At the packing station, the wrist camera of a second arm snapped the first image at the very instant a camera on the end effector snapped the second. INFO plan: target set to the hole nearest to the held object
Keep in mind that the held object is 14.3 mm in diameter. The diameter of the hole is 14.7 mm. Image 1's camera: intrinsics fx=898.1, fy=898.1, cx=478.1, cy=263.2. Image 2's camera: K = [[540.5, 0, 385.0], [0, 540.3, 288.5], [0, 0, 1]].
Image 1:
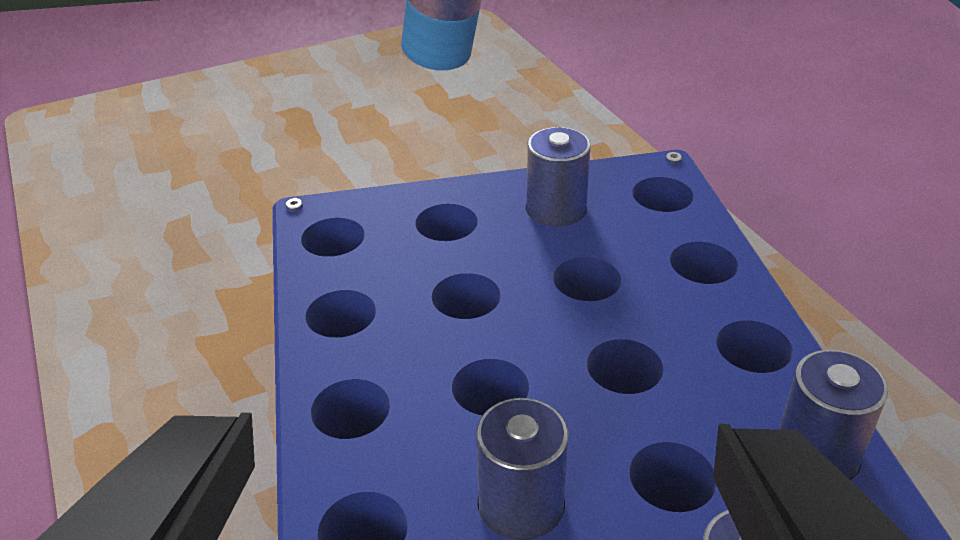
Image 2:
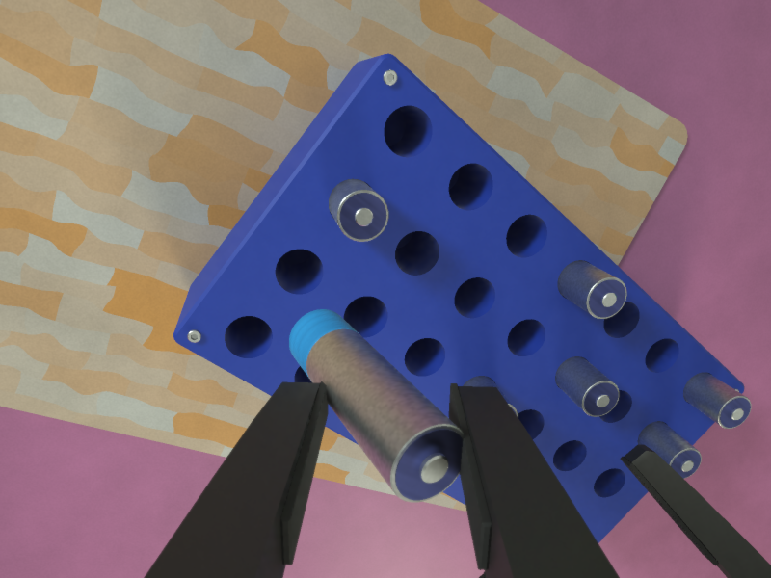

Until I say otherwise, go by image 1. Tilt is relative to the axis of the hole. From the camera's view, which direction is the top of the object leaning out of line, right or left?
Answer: Right
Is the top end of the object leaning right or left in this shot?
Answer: Right.
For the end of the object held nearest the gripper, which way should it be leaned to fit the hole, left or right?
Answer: left
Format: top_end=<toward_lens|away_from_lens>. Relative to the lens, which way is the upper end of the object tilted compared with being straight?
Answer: top_end=toward_lens
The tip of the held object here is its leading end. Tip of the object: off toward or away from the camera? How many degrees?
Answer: Away, 11.4°
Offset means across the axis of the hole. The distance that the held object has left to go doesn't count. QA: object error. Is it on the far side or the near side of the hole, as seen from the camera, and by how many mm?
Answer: Near side, 2 mm
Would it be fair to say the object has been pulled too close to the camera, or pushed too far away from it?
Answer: pulled
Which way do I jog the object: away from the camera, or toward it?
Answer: away
